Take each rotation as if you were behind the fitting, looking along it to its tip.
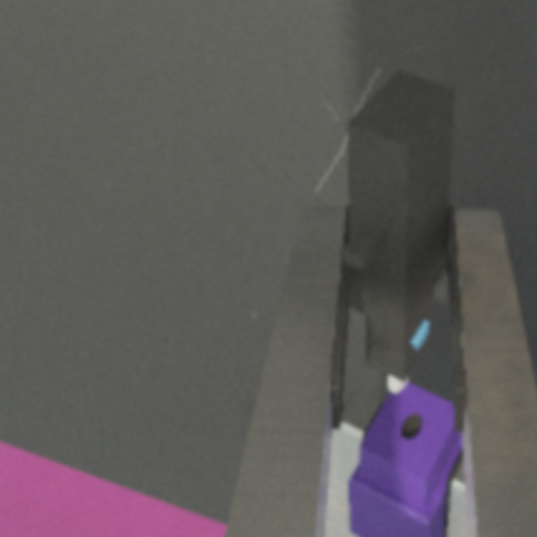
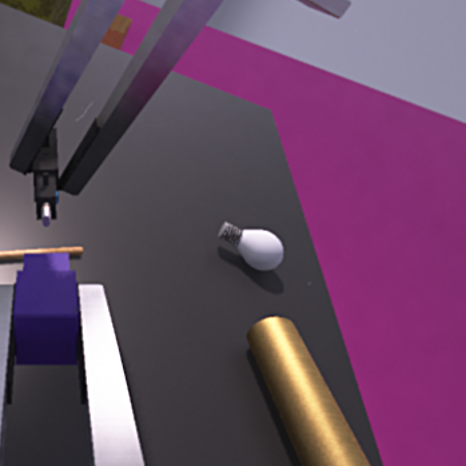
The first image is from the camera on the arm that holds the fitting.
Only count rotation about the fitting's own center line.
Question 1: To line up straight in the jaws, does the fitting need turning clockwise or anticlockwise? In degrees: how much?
Anticlockwise, 28 deg

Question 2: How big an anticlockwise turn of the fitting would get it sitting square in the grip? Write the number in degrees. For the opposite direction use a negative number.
28

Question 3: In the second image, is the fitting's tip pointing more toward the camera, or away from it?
Toward
